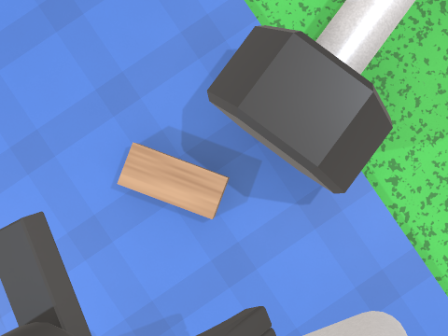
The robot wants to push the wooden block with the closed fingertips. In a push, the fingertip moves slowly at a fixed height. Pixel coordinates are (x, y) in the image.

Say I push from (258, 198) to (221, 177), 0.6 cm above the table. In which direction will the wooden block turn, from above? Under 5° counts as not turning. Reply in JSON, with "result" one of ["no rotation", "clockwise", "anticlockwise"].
{"result": "anticlockwise"}
